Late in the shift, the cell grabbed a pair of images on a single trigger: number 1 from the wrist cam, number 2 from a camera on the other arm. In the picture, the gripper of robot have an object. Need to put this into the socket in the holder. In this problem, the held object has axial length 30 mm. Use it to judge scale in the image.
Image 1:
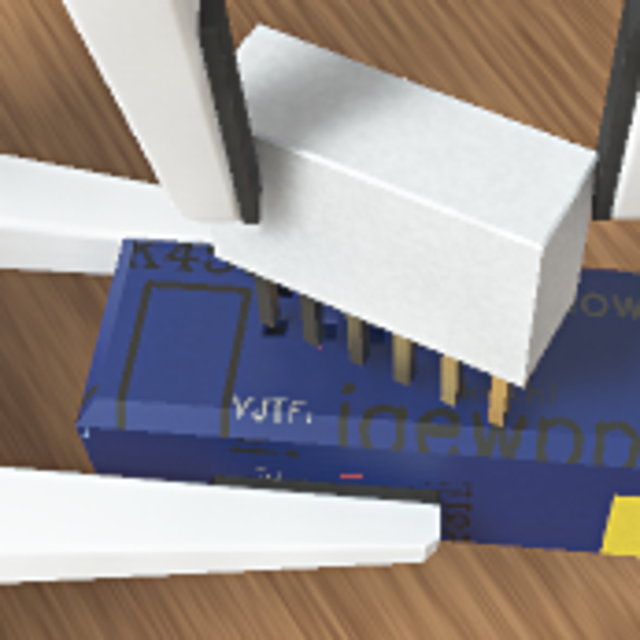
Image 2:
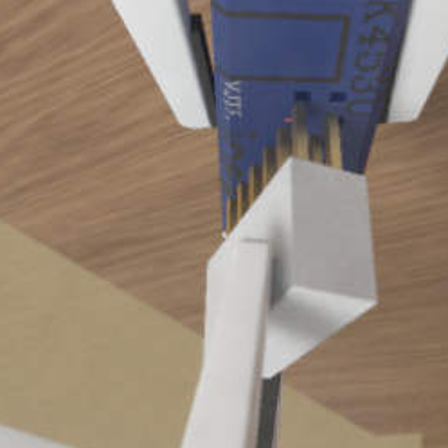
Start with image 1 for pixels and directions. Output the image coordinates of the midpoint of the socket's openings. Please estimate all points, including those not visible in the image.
(401, 314)
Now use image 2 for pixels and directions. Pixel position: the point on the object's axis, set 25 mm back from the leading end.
(279, 308)
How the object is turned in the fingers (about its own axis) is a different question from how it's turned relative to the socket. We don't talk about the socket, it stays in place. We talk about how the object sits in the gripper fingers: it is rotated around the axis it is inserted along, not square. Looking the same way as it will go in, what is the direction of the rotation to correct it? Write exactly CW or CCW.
CCW
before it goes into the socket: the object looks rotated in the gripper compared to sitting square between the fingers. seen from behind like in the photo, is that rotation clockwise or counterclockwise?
clockwise
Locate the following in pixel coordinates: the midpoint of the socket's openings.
(312, 155)
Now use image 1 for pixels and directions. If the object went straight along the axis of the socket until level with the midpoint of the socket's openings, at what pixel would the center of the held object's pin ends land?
(394, 359)
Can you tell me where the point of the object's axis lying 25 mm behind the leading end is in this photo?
(393, 172)
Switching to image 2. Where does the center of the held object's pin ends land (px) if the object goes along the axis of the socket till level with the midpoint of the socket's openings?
(277, 153)
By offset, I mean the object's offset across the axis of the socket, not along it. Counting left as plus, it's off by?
6 mm
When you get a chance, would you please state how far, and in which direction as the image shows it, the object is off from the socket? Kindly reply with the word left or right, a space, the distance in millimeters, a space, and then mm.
left 6 mm
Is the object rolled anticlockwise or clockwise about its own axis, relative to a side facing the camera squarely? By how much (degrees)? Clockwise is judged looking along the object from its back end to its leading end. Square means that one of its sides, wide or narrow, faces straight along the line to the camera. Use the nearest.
clockwise, 25 deg
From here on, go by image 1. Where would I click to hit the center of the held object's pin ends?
(394, 349)
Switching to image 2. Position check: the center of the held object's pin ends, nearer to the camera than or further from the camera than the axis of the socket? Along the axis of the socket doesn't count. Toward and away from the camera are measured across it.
nearer
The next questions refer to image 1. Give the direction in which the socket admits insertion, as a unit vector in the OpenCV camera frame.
[0.02, 0.47, 0.88]
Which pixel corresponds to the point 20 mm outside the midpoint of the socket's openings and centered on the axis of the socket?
(397, 177)
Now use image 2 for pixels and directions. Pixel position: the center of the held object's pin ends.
(277, 162)
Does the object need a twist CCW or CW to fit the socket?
It needs a 22° twist CCW.
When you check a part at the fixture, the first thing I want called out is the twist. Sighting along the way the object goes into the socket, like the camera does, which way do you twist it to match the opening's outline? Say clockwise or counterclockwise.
counterclockwise
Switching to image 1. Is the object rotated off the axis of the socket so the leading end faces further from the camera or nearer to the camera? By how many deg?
0 deg
